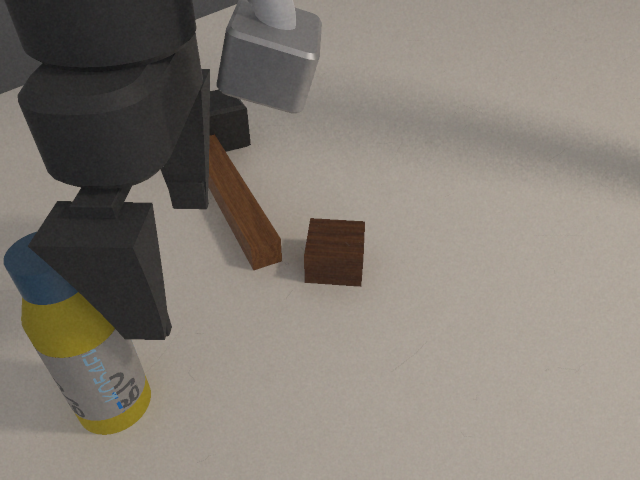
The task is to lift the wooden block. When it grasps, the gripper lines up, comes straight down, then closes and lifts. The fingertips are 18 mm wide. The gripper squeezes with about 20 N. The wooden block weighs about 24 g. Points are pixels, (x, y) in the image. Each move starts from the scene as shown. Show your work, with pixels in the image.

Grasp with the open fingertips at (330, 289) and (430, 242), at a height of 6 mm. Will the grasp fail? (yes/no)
Way in: clear.
The fingers overlap it by 20 mm from their tips.
They meet a corner or a slope.
That's too steep for friction to hold.
Answer: yes

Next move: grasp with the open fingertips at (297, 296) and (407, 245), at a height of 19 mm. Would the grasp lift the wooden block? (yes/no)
Way in: clear.
The fingers overlap it by 7 mm from their tips.
They meet a corner or a slope.
That's too steep for friction to hold.
Answer: no

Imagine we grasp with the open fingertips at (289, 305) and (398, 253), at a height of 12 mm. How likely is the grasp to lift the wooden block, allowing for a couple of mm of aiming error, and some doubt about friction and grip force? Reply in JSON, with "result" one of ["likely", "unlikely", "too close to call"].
Way in: clear.
The fingers overlap it by 14 mm from their tips.
They meet a corner or a slope.
That's too steep for friction to hold.
Answer: {"result": "unlikely"}
